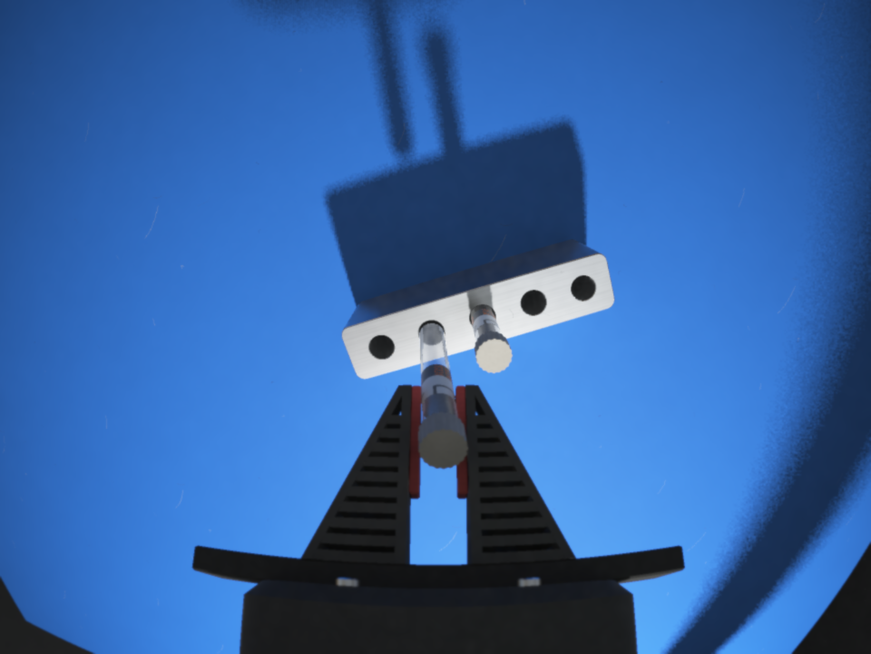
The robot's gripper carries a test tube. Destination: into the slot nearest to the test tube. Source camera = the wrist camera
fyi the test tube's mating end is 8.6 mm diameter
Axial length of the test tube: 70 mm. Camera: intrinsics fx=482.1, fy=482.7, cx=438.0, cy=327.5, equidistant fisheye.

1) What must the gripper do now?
Tilt the test tube's rear end 3° left and 2° toward the camera, pivoting on its tip. Move the test tube 3.0 mm away from the camera. Then slide it straight in.

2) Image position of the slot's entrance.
(431, 332)

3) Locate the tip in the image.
(431, 334)

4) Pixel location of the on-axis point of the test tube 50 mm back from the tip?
(438, 405)

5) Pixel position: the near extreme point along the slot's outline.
(432, 320)

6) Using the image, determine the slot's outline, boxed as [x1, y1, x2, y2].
[418, 320, 444, 344]

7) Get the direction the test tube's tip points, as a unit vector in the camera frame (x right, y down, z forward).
[-0.05, -0.35, 0.94]

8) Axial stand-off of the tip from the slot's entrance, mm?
10.3 mm

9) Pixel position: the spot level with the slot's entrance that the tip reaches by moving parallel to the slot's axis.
(432, 325)

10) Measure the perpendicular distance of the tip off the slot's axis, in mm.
3.0 mm
